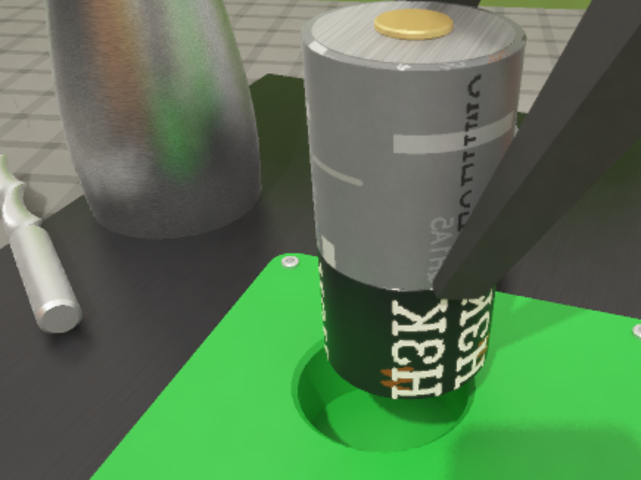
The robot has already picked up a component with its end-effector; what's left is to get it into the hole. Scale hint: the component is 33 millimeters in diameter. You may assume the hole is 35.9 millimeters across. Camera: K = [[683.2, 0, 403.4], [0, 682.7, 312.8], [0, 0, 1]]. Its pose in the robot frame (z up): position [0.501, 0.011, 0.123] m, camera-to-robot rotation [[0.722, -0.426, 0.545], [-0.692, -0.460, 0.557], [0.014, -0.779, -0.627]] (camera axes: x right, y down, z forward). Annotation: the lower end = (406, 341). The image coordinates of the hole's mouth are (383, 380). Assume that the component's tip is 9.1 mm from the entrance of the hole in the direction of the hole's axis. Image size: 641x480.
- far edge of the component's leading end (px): (406, 292)
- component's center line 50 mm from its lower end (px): (411, 101)
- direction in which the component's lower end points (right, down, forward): [-0.01, 0.78, 0.63]
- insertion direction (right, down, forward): [-0.01, 0.78, 0.63]
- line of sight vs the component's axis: 49°
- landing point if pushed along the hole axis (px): (405, 374)

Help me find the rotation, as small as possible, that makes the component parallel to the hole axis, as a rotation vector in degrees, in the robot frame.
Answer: [0, 0, 0]

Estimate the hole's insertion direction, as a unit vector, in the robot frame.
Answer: [0.00, 0.00, -1.00]

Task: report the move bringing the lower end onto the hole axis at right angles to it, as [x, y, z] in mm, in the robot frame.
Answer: [-4.6, 1.9, 0.0]

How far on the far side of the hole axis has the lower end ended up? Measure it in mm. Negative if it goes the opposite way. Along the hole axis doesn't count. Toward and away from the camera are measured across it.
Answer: +1.8

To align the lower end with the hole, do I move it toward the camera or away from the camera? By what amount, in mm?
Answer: toward, 1.8 mm

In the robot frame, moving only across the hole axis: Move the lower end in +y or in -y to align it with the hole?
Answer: +y
